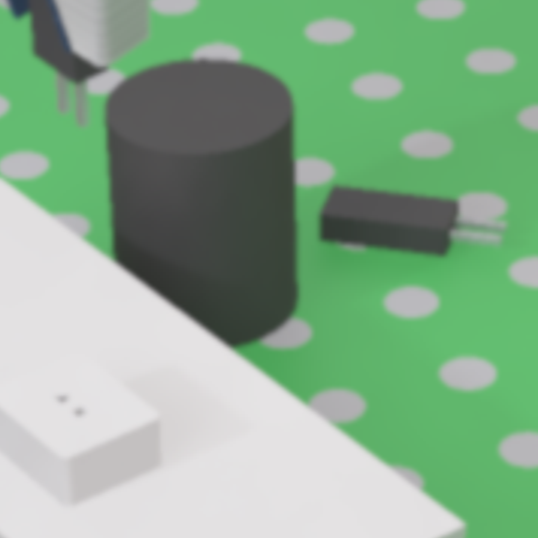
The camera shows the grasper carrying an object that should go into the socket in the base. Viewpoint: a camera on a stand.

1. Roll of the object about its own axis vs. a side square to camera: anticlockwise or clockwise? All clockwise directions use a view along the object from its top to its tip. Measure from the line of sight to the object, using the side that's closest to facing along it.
anticlockwise
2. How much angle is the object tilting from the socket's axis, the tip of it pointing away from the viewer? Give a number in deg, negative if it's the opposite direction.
4
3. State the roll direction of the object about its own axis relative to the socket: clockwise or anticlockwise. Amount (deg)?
Can't tell exactly from this view: probably between 26 degrees clockwise and 6 degrees anticlockwise. I'd look again from closer, or from another side.
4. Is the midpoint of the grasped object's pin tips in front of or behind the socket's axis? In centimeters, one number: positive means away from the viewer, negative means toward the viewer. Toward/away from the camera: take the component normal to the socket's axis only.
0.02
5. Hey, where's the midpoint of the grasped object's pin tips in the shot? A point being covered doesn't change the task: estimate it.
(73, 117)
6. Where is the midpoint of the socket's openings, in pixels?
(71, 404)
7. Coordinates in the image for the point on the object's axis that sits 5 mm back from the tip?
(71, 80)
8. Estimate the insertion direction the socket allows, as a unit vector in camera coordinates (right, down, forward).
[0.05, 0.83, 0.56]
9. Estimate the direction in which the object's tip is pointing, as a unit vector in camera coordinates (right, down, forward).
[0.04, 0.79, 0.61]
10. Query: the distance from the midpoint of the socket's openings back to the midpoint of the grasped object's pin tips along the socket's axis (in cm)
3.85 cm
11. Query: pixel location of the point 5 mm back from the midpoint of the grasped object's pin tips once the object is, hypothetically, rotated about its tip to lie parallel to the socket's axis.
(71, 78)
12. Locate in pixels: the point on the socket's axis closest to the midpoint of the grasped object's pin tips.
(51, 120)
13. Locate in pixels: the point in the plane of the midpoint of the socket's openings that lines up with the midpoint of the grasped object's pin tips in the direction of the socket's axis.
(92, 401)
